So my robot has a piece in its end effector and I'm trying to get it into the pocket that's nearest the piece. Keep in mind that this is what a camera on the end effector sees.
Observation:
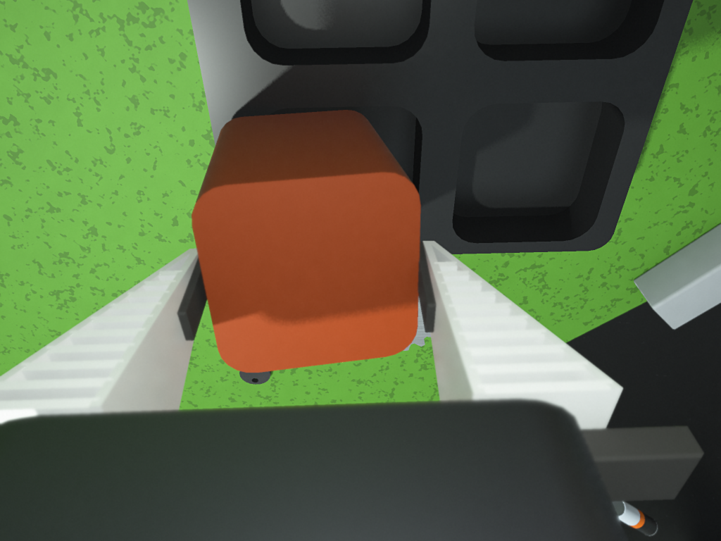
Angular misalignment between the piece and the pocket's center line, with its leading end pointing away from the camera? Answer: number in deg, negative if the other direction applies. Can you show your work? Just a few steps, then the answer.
If it were straight, the piece would be seen about 29° from end-on
It's seen about 20° from end-on
Its tail end leans 29 - 20 = 9° nearer to the camera, so its leading end points further from the camera
So: +9
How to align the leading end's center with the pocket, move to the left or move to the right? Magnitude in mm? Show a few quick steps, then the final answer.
Leading end at (301, 188), pocket at (342, 183)
Gap along the axis ≈ 6.5 mm
Pushed straight in, it lands at (302, 179)
Its miss has a component of 40.2 px to the left
Scale that way ≈ 2.75 px/mm
Offset = 40.2 / 2.75 = 14.6 mm
So: right, 14.6 mm
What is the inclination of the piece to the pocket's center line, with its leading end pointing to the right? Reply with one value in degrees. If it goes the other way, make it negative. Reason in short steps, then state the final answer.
Leading end at (301, 188)
50 mm back along its center line: (310, 251)
If it were straight, that would be at (289, 275)
The difference has a component of 19.6 px to the right
At about 3.68 px/mm, that's 19.6 / 3.68 = 5.3 mm
Its tail end leans asin(5.3 / 50) = 6° that way, so its leading end points to the left
So: -6
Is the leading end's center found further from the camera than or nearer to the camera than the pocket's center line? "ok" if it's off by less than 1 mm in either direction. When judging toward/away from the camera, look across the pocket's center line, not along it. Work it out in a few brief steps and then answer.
Leading end at (301, 188), pocket at (342, 183)
Gap along the axis ≈ 6.5 mm
Pushed straight in, it lands at (302, 179)
Its miss has a component of 0.0 px nearer to the camera
Scale that way ≈ 2.46 px/mm
Offset = 0.0 / 2.46 = 0.0 mm
So: ok
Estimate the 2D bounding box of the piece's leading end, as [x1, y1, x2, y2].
[213, 108, 375, 260]
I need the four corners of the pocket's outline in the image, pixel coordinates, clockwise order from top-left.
(254, 108), (424, 105), (415, 244), (274, 248)
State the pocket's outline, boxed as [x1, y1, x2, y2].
[254, 105, 424, 248]
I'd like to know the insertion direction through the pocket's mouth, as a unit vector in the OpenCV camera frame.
[-0.03, -0.61, 0.79]
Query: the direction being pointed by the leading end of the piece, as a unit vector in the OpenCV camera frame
[-0.15, -0.48, 0.87]
